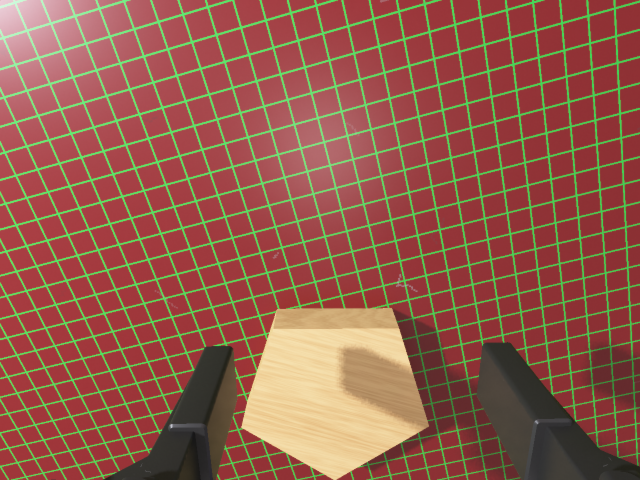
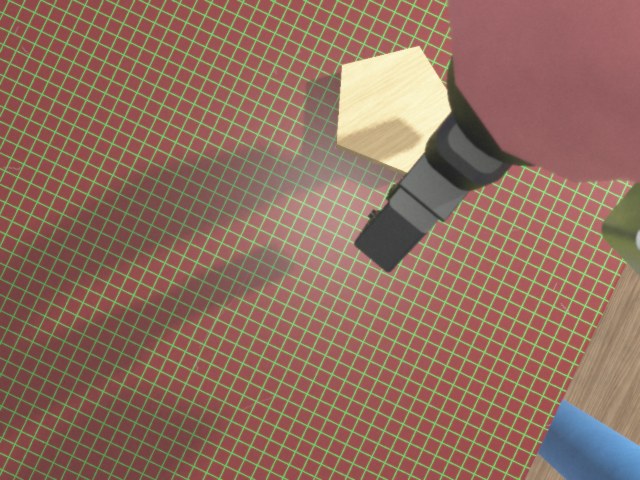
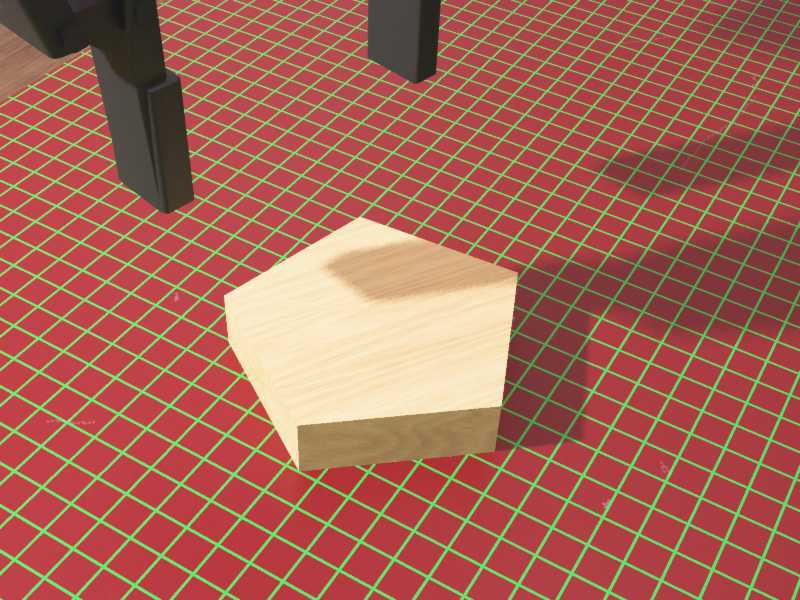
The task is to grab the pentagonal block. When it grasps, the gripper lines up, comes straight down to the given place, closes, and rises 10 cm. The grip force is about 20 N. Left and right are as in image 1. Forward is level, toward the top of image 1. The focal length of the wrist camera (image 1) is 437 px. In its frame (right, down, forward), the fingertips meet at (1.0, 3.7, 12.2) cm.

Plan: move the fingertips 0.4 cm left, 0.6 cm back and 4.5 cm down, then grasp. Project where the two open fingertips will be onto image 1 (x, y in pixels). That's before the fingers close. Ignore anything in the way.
(248, 315) and (426, 312)

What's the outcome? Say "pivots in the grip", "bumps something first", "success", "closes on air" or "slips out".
success
